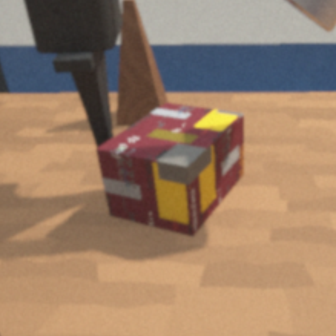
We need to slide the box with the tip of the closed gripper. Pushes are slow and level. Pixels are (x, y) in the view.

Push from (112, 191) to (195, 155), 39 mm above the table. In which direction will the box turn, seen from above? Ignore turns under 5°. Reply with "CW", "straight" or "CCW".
CCW
